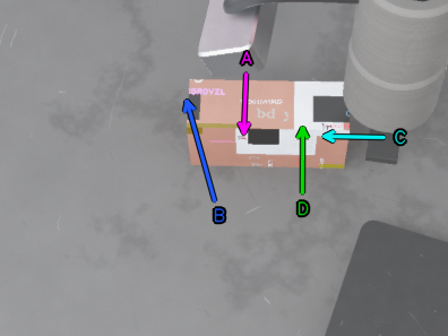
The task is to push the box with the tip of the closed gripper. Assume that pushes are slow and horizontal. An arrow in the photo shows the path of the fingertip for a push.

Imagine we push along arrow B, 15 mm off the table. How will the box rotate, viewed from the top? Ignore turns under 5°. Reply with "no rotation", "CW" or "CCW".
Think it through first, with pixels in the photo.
The push goes from [214, 200] to [186, 101].
In the photo, it goes mostly up.
The center of mass is at [268, 124]. Projected to the push's height, it's at [267, 132].
The push's line passes left of the center of mass.
Pushing up, left of the center of mass, turns it clockwise.
Answer: CW
